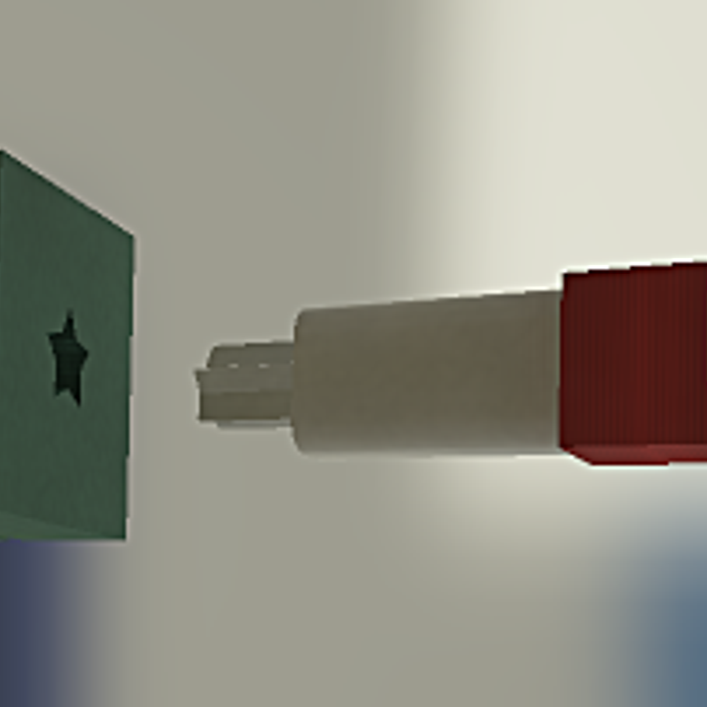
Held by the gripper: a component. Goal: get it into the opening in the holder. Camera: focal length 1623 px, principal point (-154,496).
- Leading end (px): (210,390)
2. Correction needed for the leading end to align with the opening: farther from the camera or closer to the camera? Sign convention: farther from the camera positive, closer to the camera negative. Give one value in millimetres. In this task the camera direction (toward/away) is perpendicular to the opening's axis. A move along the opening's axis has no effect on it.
-0.9
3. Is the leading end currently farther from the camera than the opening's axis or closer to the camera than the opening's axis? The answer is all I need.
Farther
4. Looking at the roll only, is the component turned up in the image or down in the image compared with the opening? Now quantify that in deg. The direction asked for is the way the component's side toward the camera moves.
0°
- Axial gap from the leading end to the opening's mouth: 8.3 mm
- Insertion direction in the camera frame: [-0.85, 0.01, 0.53]
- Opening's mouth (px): (68,359)
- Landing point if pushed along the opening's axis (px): (76,396)
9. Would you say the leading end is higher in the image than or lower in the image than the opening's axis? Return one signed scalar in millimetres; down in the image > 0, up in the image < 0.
+2.2
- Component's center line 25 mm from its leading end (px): (695,366)
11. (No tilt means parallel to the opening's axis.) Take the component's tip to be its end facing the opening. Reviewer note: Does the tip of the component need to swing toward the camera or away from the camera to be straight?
The tip needs to swing 5° toward the camera.
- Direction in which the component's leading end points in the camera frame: [-0.80, 0.01, 0.60]
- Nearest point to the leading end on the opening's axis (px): (203,351)
